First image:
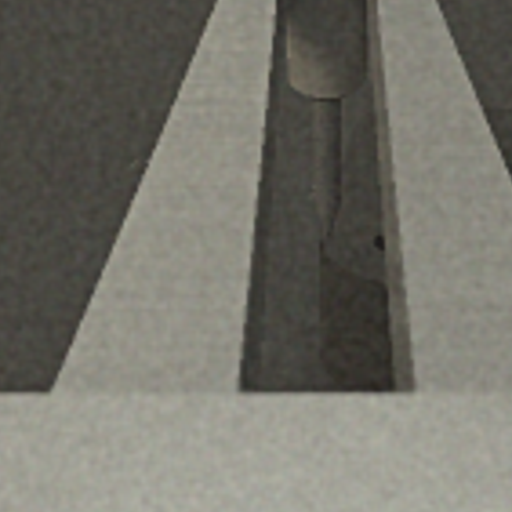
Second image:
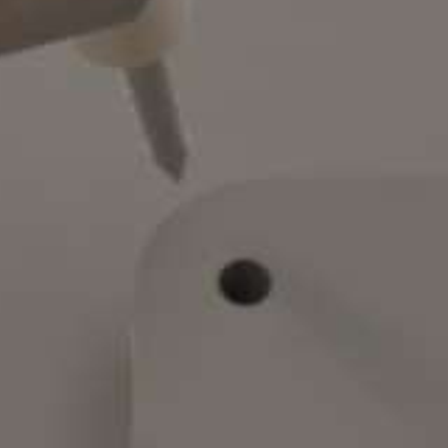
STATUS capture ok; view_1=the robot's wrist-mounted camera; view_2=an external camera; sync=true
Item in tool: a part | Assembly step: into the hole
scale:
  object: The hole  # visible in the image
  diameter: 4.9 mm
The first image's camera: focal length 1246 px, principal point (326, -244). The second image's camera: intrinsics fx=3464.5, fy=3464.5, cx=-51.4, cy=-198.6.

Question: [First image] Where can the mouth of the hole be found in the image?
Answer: (389, 242)

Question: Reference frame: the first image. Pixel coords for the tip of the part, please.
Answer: (328, 234)

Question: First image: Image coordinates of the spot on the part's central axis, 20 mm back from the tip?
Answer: (327, 120)

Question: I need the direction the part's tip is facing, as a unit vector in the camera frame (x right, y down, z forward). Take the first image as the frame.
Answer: [0.00, 0.93, 0.36]

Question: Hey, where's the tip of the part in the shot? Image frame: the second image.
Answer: (177, 180)

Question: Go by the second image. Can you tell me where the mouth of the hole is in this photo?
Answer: (244, 282)

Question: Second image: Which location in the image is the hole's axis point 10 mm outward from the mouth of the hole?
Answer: (248, 223)

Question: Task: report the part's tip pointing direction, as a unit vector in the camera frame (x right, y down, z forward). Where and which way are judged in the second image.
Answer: [0.20, 0.59, 0.78]

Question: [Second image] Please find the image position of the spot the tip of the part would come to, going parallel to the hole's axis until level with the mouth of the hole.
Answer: (177, 203)

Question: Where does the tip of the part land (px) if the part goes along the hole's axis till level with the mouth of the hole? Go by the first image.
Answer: (328, 258)

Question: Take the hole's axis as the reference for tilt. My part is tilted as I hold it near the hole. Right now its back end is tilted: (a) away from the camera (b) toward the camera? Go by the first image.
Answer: b

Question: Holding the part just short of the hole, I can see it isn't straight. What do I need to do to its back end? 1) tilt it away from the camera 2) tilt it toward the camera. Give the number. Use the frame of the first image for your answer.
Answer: 1

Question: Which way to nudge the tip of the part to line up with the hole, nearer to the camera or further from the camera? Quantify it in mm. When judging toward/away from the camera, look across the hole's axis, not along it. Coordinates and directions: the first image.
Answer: Further, 4.5 mm

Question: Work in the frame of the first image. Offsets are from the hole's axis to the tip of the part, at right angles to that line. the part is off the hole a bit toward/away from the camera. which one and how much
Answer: toward, 4.5 mm

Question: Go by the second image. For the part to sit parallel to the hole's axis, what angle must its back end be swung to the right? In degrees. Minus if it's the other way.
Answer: 10

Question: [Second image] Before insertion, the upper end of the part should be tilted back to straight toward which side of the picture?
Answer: Right

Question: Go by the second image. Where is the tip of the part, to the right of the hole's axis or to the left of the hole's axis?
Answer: Left
